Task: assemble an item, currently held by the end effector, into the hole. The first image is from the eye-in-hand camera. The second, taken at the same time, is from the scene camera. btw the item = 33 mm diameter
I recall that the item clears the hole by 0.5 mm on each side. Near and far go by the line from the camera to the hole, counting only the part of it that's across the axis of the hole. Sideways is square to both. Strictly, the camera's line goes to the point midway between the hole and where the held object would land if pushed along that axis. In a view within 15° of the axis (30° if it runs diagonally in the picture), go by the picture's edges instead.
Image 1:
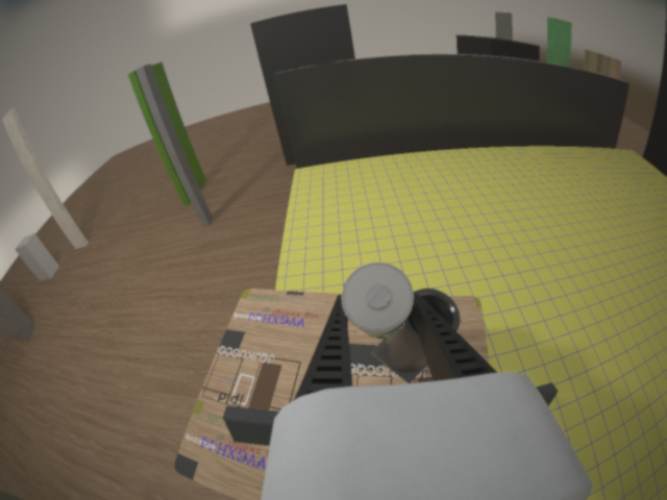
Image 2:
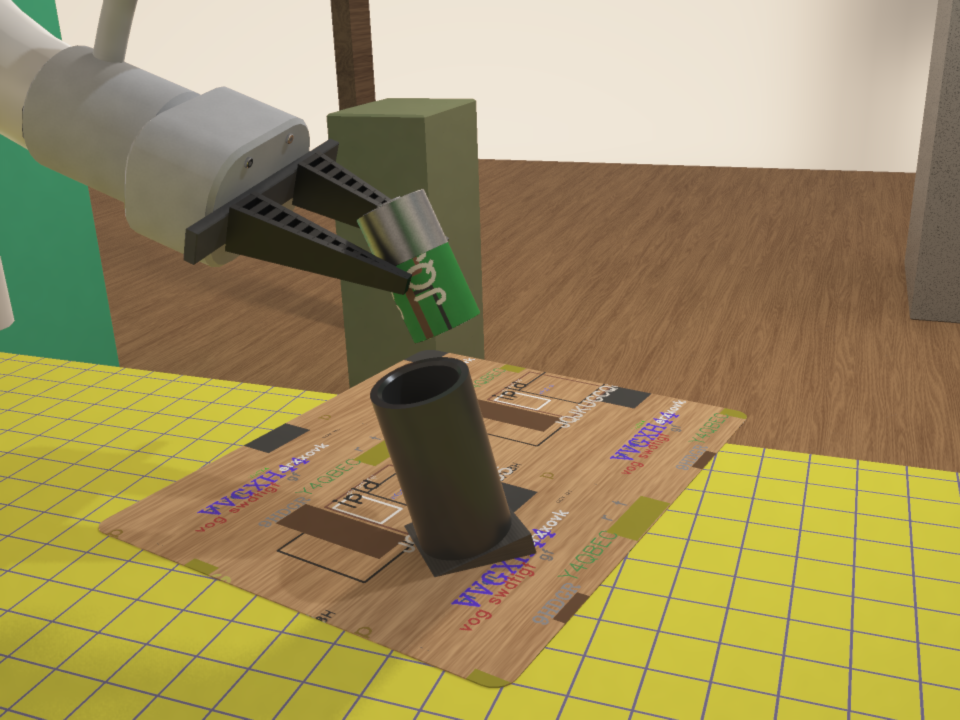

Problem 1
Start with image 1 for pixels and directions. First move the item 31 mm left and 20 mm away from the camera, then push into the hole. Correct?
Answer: Not yet. That move goes the wrong way. Tilt the item's rear end 20.4 degrees away from the camera, pivoting on its tip. Move the item 31 mm right and 20 mm away from the camera. Then guide it straight in.
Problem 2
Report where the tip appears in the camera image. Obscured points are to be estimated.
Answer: (381, 314)
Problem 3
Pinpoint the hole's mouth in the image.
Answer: (431, 315)
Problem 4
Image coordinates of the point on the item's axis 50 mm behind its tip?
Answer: (378, 300)
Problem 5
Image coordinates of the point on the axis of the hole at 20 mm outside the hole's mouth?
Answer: (440, 301)
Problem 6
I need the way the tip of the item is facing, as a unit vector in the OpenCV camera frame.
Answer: [0.19, 0.34, 0.92]
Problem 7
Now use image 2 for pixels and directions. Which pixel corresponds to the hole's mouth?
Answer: (419, 381)
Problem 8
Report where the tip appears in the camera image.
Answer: (447, 328)
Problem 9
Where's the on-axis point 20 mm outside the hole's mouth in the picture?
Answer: (406, 340)
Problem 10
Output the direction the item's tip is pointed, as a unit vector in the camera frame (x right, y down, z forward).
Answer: [0.42, 0.90, 0.11]
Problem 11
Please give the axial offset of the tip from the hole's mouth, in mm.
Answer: 7 mm
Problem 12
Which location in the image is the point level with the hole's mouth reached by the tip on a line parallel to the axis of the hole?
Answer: (451, 341)
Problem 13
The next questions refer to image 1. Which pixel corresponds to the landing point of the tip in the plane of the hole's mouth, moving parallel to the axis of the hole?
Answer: (380, 318)
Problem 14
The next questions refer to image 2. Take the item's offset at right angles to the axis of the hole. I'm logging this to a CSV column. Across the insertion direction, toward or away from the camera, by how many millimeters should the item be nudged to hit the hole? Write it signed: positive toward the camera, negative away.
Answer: 32
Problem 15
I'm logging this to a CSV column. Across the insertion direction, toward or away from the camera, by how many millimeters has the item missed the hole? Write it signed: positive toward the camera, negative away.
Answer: -32
